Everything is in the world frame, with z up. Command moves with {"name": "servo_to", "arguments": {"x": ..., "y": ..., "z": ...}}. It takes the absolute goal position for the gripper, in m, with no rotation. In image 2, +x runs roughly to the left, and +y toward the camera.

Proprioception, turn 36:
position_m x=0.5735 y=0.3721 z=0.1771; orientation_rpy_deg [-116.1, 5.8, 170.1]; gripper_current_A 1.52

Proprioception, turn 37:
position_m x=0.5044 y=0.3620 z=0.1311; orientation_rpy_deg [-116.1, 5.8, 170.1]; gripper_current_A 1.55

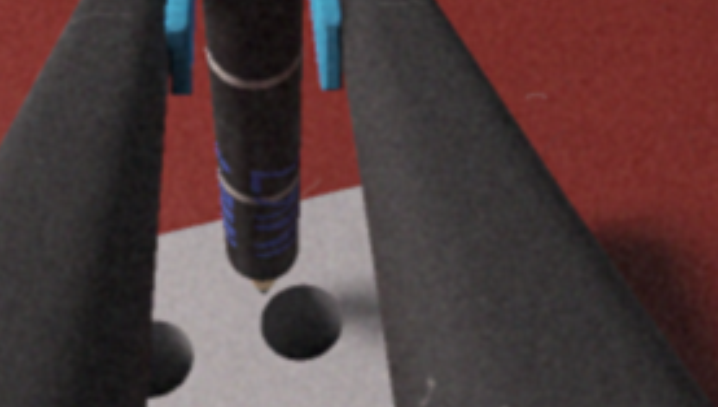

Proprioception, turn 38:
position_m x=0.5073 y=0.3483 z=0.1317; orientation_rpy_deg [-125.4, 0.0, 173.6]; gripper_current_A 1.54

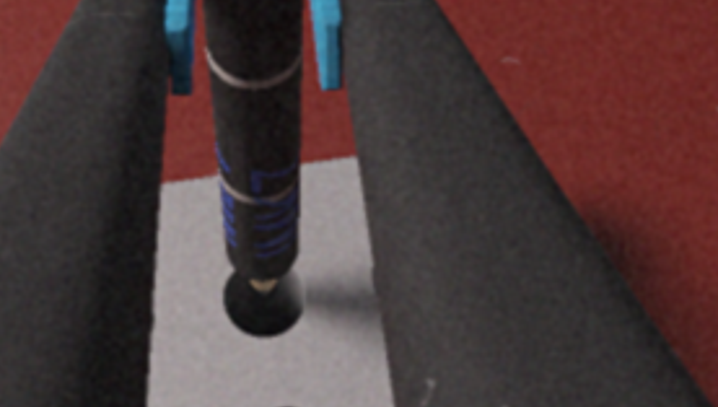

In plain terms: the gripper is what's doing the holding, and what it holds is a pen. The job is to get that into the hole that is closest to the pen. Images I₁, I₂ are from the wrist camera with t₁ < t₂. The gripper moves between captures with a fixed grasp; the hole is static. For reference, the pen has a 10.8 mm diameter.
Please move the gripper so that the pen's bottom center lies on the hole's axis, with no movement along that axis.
{"name": "servo_to", "arguments": {"x": 0.5074, "y": 0.3489, "z": 0.1317}}

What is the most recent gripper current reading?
1.54 A

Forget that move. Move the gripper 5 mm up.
{"name": "servo_to", "arguments": {"x": 0.5073, "y": 0.3483, "z": 0.1367}}
